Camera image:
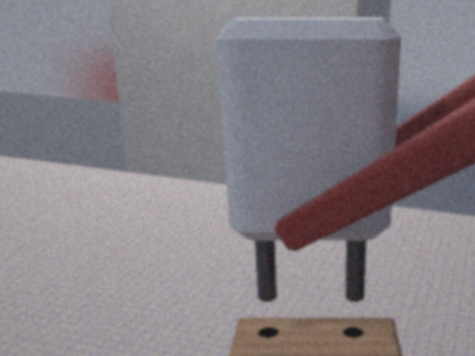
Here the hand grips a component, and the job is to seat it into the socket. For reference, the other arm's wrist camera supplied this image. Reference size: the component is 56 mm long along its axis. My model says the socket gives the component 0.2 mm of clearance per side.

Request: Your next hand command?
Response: It's lined up and straight, so push it straight in.
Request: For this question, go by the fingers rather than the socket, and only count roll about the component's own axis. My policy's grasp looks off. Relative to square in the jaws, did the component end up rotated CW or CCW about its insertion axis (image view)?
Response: CCW
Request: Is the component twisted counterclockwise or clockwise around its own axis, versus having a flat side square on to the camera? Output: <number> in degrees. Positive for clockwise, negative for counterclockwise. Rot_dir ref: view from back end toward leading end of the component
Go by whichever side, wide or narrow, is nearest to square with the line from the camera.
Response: 1
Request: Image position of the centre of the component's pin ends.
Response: (311, 298)
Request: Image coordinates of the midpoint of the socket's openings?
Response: (310, 332)
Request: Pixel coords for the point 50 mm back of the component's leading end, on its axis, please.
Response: (309, 56)
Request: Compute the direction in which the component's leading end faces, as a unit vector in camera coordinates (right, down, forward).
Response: [0.00, 0.91, 0.41]
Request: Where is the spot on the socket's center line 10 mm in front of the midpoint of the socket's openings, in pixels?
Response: (310, 293)
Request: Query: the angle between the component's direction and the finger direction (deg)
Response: 55°
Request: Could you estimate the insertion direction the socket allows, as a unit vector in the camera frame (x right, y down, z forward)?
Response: [0.00, 0.91, 0.41]
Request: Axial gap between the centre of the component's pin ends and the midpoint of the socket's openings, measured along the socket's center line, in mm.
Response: 9 mm
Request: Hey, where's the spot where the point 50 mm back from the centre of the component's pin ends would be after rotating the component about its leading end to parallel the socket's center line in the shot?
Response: (308, 56)
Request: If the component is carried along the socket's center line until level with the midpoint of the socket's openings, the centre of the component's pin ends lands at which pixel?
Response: (311, 332)
